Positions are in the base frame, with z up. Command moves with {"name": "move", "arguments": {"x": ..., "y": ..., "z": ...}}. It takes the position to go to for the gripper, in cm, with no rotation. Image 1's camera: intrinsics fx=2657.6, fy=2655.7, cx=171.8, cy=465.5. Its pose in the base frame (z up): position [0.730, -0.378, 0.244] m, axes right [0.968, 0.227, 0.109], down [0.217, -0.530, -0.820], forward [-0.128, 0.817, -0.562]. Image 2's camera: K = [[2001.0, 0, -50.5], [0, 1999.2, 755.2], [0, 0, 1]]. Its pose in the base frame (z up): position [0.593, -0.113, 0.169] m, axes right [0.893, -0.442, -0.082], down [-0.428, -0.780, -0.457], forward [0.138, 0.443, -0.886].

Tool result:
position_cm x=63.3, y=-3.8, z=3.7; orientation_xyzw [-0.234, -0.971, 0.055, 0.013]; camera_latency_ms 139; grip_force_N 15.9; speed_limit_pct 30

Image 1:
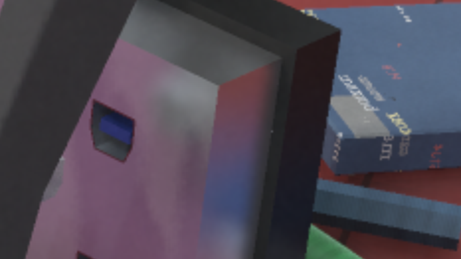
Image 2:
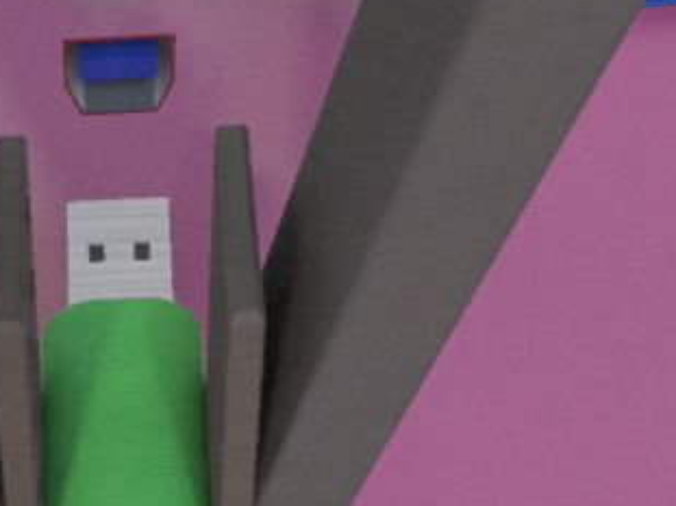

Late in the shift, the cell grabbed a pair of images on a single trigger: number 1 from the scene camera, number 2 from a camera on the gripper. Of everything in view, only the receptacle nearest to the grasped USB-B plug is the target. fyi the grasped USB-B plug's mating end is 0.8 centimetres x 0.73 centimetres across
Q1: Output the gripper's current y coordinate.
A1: -3.8
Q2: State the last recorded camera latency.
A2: 139 ms
